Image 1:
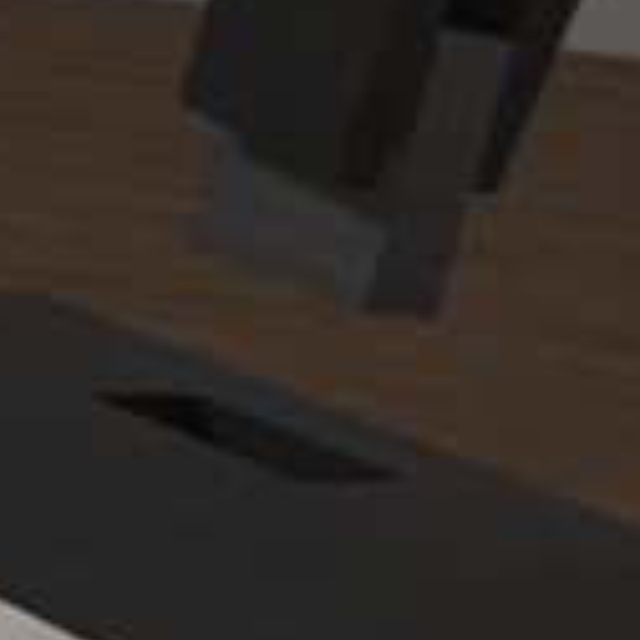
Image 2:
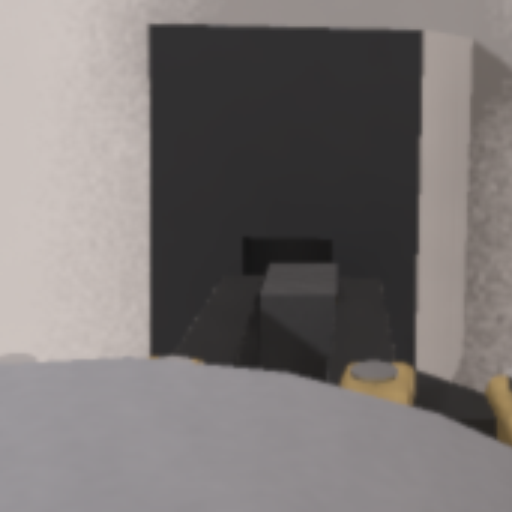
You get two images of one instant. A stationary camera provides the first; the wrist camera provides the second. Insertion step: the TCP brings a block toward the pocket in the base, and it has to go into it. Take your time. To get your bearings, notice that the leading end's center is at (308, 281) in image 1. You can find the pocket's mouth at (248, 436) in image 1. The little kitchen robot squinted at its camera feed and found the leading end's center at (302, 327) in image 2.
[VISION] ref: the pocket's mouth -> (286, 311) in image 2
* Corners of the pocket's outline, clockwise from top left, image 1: (88, 394), (197, 393), (411, 480), (303, 484)
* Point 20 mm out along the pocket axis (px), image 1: (310, 183)
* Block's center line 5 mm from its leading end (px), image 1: (326, 218)
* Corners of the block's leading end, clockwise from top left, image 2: (270, 262), (337, 264), (334, 391), (268, 391)
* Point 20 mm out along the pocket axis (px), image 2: (273, 343)
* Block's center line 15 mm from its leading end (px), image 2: (299, 354)
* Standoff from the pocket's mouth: 12.3 mm
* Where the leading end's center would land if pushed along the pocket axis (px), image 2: (308, 309)
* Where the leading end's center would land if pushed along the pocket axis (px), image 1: (270, 434)
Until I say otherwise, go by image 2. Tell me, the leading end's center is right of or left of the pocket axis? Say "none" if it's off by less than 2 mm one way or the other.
Right
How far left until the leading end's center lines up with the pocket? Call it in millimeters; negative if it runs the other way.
3.2
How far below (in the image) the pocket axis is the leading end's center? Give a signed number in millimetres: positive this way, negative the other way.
-0.3
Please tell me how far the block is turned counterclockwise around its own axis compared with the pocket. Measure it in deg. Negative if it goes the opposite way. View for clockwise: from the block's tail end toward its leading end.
0
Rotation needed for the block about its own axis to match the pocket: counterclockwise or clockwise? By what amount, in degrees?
0 degrees
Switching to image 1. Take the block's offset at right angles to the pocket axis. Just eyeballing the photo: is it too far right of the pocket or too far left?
It's too far right.
